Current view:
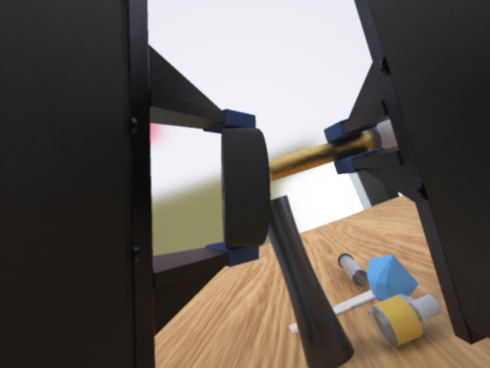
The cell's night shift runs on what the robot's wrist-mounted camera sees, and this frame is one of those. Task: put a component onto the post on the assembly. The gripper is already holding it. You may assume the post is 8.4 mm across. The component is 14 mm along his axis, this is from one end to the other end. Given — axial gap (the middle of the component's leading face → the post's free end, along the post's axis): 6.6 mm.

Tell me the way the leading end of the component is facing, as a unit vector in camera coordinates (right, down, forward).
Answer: [0.99, -0.02, 0.10]

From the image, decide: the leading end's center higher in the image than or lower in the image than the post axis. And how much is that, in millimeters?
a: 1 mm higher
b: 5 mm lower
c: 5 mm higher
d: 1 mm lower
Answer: b

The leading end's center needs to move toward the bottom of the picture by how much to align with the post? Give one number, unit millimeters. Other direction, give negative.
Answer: -5

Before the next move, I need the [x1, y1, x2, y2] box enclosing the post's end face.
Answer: [265, 161, 272, 181]

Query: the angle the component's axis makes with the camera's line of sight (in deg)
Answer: 81°

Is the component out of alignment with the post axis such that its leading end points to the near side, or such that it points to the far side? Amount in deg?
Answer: far side, 1°

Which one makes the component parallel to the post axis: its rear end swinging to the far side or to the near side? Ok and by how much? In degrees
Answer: far side, 1°

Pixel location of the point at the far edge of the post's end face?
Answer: (267, 172)

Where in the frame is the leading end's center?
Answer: (260, 186)

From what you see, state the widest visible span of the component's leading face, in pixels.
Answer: 117 px

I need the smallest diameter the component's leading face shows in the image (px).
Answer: 18 px

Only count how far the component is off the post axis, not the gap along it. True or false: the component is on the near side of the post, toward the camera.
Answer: True

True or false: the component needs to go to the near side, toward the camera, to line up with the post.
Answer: False

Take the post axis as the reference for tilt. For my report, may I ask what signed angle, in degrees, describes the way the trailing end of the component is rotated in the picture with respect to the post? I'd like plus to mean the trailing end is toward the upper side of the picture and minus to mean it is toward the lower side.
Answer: +16°

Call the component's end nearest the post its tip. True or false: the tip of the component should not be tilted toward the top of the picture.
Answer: False

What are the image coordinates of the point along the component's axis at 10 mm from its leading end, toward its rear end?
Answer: (233, 187)

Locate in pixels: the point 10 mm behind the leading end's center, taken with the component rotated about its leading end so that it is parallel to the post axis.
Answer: (235, 194)

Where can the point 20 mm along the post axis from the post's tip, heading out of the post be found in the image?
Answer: (222, 185)

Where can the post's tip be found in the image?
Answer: (268, 171)

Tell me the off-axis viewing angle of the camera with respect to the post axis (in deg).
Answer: 80°

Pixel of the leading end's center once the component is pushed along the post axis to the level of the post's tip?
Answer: (276, 181)
